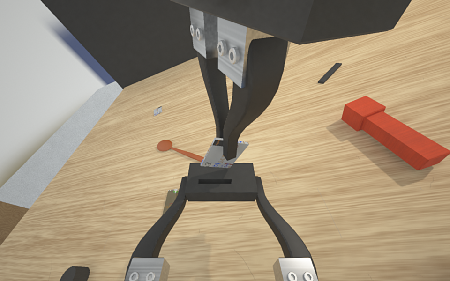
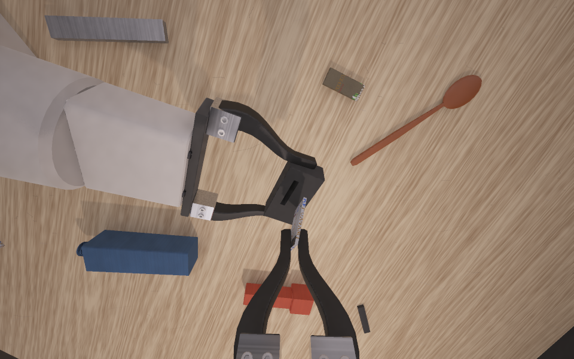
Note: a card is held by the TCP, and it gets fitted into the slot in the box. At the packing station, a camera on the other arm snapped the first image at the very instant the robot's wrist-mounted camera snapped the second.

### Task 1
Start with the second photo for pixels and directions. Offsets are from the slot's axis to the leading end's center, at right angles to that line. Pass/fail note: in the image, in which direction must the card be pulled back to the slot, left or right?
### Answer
Left
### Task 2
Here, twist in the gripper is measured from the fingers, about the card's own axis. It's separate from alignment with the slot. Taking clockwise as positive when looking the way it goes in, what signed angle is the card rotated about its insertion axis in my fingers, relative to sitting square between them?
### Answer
14°
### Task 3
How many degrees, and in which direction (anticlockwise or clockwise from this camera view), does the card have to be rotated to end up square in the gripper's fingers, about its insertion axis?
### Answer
14°, anticlockwise
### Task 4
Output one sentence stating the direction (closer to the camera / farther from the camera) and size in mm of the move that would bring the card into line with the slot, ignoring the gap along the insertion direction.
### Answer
Move it 4.3 mm closer to the camera.
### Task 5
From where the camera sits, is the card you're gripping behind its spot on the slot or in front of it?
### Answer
Behind
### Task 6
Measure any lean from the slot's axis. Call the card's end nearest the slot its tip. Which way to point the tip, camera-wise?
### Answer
Away from the camera.
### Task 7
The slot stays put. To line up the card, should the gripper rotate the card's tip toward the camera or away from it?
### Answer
Rotate the tip 19° away from the camera.
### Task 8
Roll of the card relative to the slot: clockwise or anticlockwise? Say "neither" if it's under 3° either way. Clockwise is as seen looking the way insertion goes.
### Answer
anticlockwise
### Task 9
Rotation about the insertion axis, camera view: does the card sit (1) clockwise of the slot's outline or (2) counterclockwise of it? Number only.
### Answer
2
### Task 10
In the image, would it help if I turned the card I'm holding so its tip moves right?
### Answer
No
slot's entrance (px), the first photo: (214, 181)
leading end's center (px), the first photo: (215, 166)
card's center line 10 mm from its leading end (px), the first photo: (220, 159)
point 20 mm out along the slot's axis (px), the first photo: (214, 166)
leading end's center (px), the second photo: (300, 204)
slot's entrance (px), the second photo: (289, 193)
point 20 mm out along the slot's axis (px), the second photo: (287, 213)
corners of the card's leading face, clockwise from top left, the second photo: (303, 197), (306, 197), (298, 210), (295, 210)
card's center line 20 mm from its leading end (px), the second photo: (295, 230)
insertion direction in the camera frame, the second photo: [0.07, -0.61, 0.79]
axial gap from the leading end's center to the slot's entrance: 6.5 mm
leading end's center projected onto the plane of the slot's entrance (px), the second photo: (300, 198)
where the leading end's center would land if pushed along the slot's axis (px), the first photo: (215, 170)
